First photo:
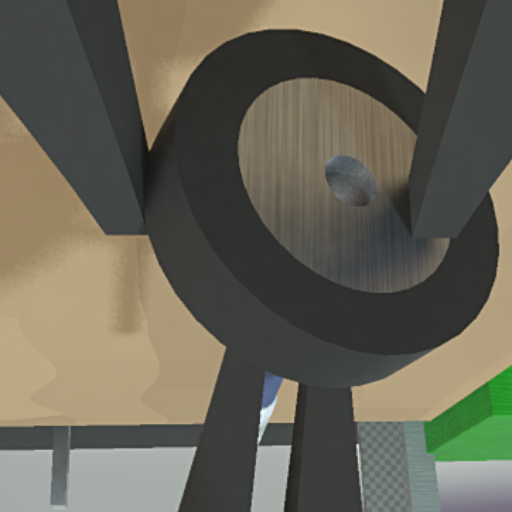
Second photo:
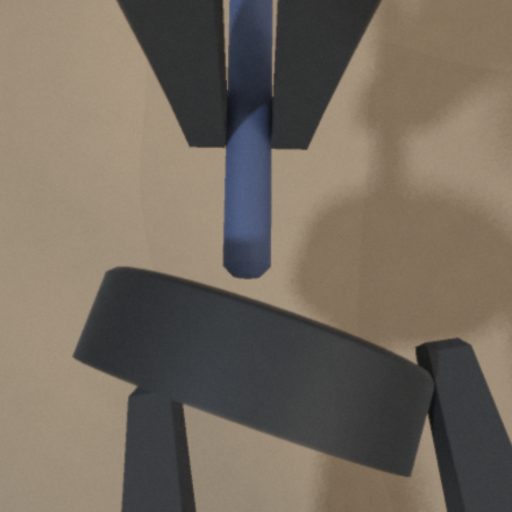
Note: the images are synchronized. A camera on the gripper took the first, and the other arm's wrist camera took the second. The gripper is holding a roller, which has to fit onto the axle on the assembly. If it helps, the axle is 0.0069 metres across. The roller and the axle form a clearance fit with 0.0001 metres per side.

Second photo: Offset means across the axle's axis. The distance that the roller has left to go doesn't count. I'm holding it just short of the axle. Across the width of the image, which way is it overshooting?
To the right.
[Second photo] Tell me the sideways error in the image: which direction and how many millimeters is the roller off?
Right, 2.9 mm
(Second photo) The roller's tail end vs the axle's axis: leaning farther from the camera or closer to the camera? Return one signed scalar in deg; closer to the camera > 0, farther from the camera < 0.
-1
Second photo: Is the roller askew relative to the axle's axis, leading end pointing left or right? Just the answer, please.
right
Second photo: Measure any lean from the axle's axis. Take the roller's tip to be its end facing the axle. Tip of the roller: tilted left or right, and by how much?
Right by 18°
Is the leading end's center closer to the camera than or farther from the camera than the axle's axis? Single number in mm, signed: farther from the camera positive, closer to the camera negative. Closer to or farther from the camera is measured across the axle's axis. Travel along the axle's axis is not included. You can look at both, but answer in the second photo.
-3.5
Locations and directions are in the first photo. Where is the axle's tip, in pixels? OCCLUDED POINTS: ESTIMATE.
(316, 237)
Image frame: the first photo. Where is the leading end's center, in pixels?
(303, 228)
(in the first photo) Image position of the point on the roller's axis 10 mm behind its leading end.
(342, 189)
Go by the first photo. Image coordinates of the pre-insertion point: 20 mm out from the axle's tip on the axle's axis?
(348, 149)
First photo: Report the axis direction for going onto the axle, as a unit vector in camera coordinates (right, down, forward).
[-0.15, 0.44, 0.89]
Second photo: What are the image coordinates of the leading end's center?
(267, 324)
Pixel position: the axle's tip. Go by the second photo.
(246, 276)
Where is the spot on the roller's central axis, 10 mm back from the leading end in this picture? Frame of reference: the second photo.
(242, 398)
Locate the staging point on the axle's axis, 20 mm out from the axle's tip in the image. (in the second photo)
(244, 425)
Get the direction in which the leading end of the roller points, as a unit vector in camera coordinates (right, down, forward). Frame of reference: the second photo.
[0.32, -0.92, 0.23]
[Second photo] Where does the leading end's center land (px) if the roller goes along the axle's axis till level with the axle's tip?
(267, 272)
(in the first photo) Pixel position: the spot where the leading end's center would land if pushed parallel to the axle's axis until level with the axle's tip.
(294, 255)
